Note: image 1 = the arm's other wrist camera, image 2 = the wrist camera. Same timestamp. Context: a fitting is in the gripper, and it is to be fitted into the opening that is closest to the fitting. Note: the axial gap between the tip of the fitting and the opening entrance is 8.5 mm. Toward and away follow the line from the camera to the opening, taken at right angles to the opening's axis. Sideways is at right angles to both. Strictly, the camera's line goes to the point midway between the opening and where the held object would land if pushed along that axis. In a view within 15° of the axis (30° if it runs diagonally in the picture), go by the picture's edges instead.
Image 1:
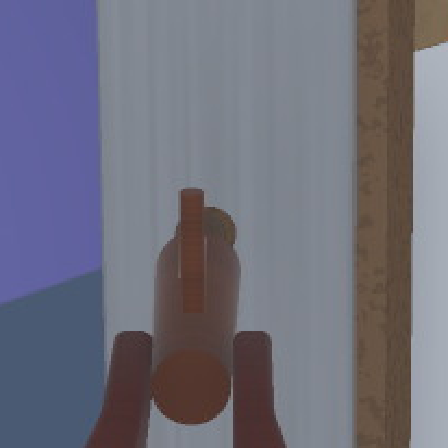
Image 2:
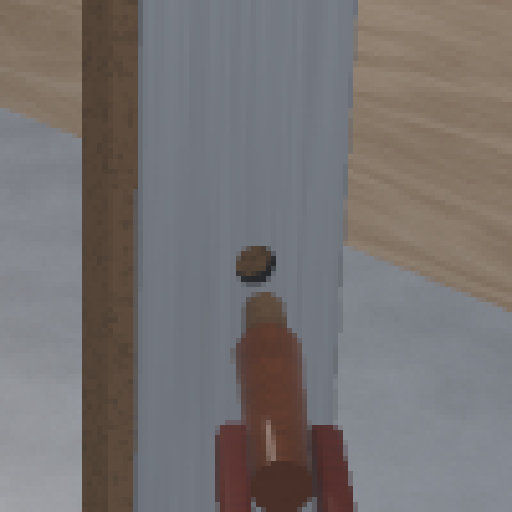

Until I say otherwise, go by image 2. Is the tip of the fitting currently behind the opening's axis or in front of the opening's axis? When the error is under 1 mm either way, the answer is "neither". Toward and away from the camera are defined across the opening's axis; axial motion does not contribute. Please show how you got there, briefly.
Image 2: leading end at (263,310), opening at (255,265)
Image 1: leading end at (200,234), opening at (210,231)
Let g be the gap along the axis, d the offset away from image 2's camera, and s the offset to the right in image 2
s ≈ -2.1 mm
In image 2 it looks 5.5 mm out along the axis: 0.46 g + 0.89 d + 0.01 s = 5.5
In image 1 it looks 0.8 mm out along the axis: 0.38 g - 0.42 d + 0.82 s = 0.8
Solving: g = 8.6 mm, d = 1.8 mm
Answer: behind
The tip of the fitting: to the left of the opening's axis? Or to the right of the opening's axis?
left
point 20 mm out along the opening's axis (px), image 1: (166,296)
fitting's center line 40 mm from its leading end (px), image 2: (280,479)
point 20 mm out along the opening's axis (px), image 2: (295,329)
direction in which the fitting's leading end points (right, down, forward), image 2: [-0.01, -0.35, 0.94]
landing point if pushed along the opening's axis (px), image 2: (248,283)
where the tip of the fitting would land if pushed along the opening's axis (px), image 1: (217,209)
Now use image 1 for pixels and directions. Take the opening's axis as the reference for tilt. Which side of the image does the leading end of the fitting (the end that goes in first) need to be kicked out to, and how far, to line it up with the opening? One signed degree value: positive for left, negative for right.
-12°
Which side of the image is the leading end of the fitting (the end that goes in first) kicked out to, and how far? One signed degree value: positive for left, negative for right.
12°
